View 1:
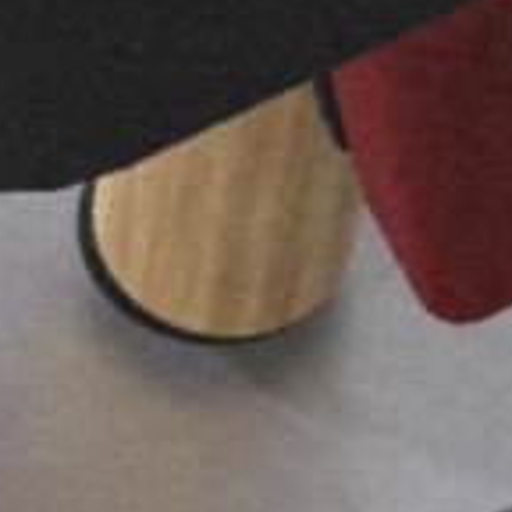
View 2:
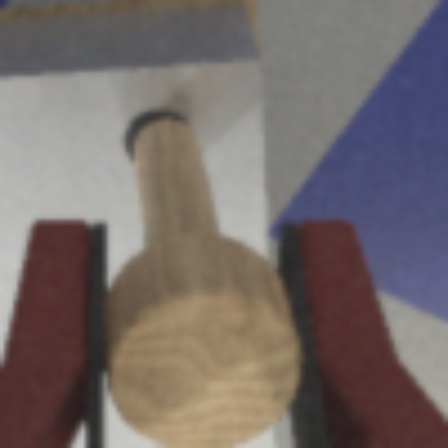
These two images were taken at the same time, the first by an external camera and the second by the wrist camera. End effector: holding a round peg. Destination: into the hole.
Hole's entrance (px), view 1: (211, 228)
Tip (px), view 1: (225, 218)
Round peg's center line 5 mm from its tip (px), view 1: (239, 149)
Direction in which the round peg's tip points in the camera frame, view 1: [-0.10, 0.48, 0.87]
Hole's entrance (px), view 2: (158, 141)
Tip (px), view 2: (167, 150)
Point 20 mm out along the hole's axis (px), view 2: (162, 205)
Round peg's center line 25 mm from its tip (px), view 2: (183, 242)
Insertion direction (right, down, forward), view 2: [-0.02, -0.42, 0.91]
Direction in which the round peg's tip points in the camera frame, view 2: [-0.06, -0.44, 0.89]
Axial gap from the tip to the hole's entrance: 0.003 m
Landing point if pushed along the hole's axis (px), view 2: (166, 142)
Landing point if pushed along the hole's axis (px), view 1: (217, 256)
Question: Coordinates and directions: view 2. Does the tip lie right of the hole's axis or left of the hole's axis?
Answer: Right
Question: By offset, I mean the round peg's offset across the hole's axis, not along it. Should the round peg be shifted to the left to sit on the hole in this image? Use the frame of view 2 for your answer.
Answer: Yes
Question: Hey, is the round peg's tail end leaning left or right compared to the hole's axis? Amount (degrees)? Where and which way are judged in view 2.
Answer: Right, 2°
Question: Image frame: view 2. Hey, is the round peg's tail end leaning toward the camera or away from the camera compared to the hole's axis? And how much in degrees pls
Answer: Away, 2°
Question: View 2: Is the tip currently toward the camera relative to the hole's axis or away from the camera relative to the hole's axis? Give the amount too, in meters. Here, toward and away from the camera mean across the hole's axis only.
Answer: 0.000 m
